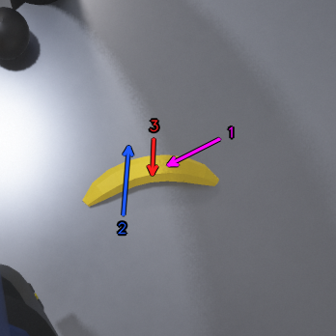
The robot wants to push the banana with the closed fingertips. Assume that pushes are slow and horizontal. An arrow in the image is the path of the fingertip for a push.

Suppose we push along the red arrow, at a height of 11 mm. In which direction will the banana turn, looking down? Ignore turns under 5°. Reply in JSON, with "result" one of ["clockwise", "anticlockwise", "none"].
{"result": "clockwise"}
